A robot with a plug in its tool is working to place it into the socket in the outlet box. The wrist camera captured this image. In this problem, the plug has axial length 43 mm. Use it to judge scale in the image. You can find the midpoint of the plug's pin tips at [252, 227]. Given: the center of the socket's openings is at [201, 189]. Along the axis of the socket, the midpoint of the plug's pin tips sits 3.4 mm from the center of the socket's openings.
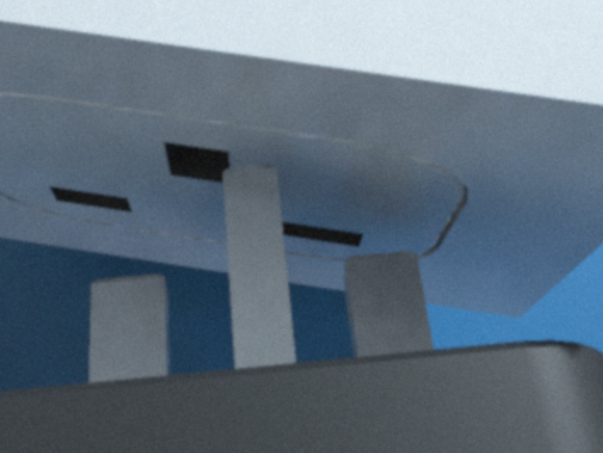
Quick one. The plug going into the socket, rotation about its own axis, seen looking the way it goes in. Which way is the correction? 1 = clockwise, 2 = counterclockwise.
1
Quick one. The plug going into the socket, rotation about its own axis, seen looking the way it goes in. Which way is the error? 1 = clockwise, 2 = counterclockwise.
2
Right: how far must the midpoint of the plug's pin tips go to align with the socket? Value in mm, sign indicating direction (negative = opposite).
-4.7
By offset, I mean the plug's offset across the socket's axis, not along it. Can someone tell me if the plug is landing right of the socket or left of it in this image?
It's landing right of it.
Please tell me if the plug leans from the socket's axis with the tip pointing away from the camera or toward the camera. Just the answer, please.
Away
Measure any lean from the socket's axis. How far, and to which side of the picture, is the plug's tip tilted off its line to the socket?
12° to the left
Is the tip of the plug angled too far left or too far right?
Too far left
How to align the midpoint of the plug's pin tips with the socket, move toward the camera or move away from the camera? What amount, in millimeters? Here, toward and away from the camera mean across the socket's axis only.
Away, 4.2 mm
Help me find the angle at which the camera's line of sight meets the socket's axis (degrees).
76°
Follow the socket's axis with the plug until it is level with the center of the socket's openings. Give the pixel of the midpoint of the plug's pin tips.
[258, 185]
